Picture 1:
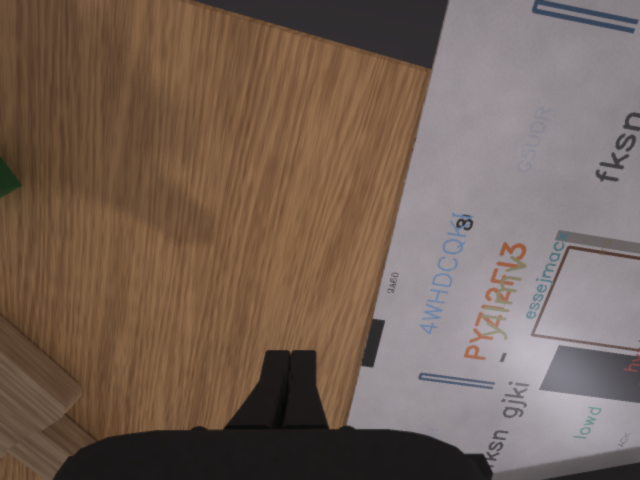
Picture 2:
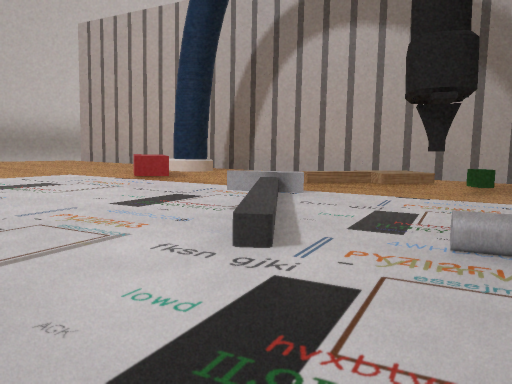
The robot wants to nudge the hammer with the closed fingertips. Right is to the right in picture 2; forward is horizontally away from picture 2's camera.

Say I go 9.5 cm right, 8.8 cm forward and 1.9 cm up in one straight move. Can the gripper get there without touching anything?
Yes.
